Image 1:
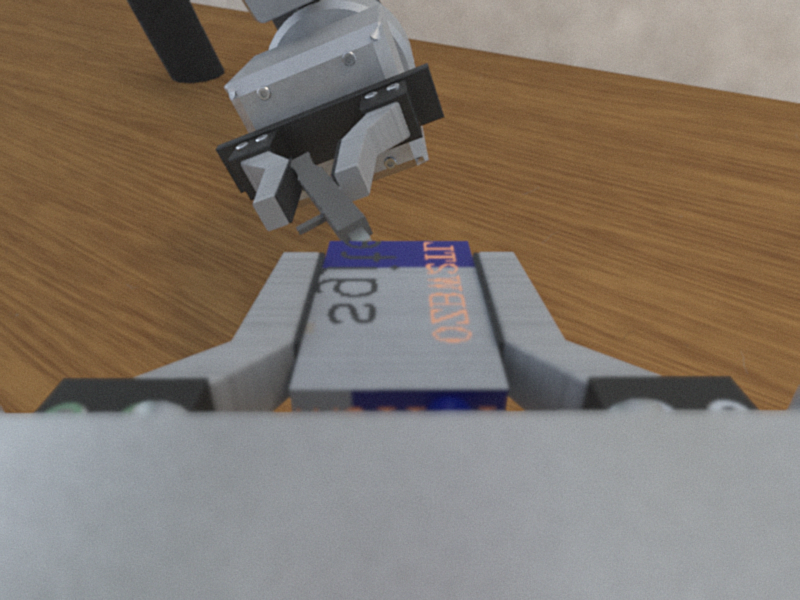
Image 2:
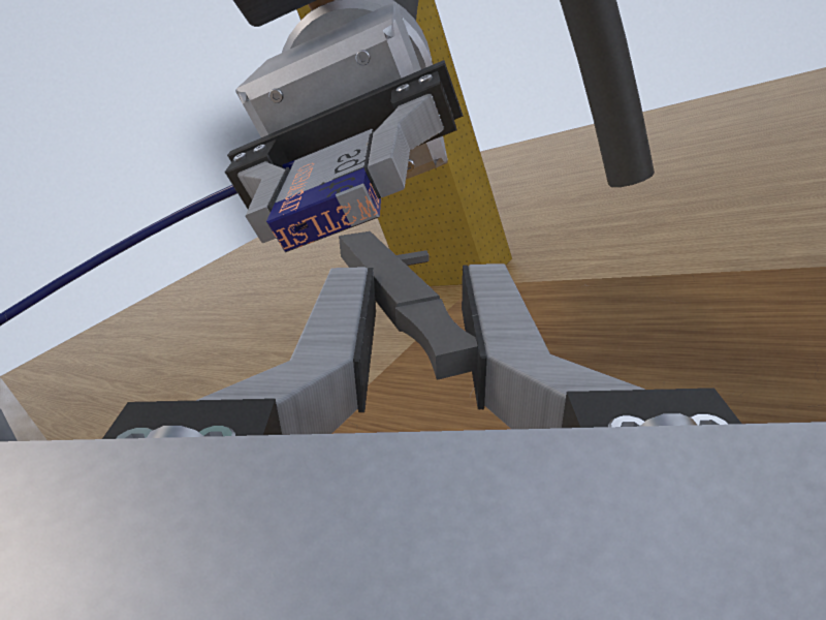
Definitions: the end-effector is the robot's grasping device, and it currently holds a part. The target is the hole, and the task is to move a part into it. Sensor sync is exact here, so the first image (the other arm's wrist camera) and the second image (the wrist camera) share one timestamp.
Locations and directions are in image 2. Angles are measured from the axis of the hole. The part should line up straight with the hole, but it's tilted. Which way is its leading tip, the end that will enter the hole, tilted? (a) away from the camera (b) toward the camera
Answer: a

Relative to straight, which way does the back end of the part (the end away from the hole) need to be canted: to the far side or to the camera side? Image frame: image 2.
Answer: Far side

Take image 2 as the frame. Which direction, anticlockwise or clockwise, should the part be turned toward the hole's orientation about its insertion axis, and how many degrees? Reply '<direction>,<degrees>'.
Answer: anticlockwise,21

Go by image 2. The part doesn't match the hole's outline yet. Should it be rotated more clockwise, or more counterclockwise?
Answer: It should be rotated more counterclockwise.

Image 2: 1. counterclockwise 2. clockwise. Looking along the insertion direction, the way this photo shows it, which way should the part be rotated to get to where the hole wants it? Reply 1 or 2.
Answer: 1

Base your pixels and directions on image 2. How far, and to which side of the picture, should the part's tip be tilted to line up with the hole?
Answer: 16° to the right

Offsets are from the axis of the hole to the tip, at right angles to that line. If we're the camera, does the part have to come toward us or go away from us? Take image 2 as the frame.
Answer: away from us

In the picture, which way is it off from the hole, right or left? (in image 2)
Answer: right

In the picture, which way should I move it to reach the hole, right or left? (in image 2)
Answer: left

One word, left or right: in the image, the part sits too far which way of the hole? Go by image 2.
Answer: right
